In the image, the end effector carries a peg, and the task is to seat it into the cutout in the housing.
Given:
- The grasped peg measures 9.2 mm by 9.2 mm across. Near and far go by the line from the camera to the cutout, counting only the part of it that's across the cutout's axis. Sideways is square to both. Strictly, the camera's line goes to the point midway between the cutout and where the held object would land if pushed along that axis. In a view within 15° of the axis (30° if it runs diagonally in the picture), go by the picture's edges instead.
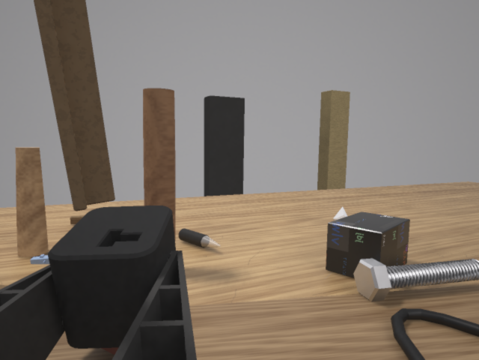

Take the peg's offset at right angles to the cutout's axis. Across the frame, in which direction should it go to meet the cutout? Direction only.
right

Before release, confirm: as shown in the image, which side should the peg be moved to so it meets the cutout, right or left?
Right

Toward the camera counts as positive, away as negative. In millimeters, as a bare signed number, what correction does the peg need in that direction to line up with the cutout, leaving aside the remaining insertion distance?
-11.8

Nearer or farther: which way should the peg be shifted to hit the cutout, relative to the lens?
Farther

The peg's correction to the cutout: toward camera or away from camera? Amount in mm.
Away from camera, 11.8 mm.

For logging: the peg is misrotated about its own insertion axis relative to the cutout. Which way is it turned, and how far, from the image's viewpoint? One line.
counterclockwise 23.3 degrees

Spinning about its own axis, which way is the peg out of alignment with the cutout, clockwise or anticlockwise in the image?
It's out anticlockwise.

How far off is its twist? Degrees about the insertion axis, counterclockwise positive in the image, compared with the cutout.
+23.3
